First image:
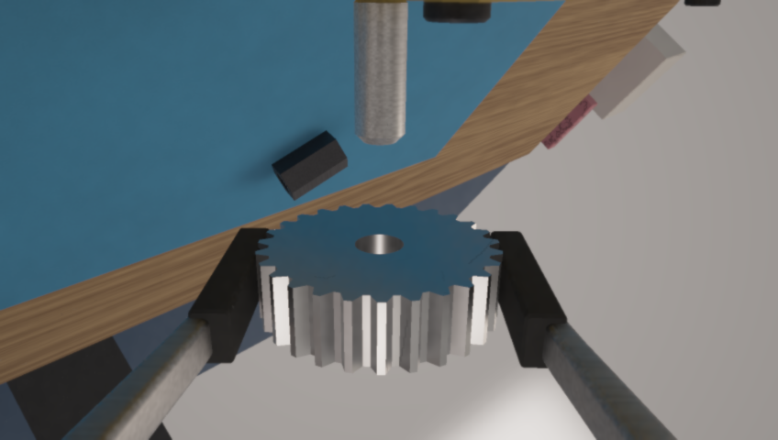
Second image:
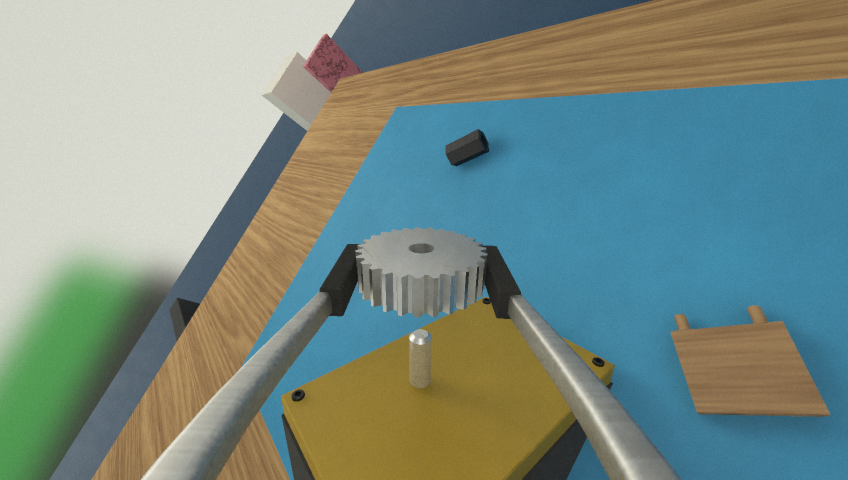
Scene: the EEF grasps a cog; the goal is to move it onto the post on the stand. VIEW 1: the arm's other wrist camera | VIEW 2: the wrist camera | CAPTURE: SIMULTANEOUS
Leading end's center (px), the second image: [421, 281]
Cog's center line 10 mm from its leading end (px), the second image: [421, 258]

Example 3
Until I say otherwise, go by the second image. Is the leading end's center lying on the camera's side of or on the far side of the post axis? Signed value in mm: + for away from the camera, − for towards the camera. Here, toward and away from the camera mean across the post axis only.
+3.6

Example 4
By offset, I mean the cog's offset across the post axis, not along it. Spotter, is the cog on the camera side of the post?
No
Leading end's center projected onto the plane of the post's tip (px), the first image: [380, 136]
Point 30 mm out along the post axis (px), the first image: [378, 286]
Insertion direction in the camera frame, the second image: [-0.01, 0.94, 0.35]
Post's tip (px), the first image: [379, 141]
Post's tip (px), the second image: [420, 333]
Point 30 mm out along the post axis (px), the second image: [421, 267]
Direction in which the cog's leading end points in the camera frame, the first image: [0.01, -0.94, -0.35]
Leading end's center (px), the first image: [379, 243]
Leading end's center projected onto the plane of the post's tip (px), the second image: [420, 328]
